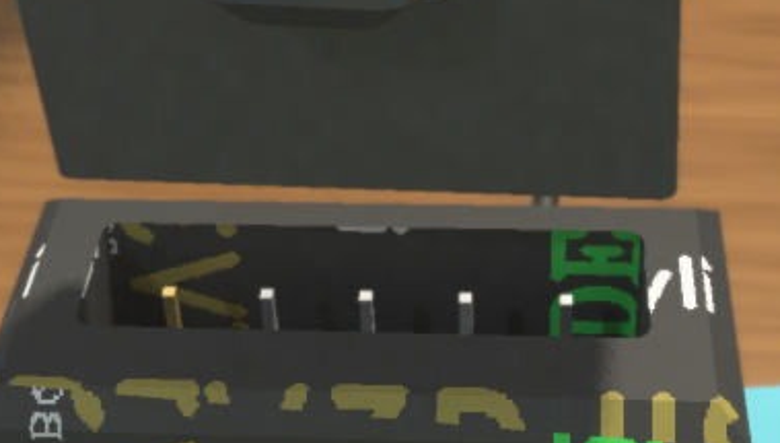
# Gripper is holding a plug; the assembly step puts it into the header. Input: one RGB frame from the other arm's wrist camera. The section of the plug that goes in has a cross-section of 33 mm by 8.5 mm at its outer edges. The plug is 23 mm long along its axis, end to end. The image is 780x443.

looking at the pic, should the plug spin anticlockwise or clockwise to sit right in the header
anticlockwise
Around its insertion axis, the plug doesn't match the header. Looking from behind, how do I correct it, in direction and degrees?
Counter-clockwise by 4.4°
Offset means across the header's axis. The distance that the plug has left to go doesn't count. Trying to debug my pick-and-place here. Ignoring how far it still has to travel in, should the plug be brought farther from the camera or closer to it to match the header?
Farther
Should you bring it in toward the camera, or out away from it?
Out away from it
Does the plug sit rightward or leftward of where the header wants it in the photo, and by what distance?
Rightward, 0.8 mm
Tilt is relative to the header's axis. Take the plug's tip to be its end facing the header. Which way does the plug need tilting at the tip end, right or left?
Left
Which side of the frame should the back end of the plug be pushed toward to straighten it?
Right
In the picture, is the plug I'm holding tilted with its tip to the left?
No
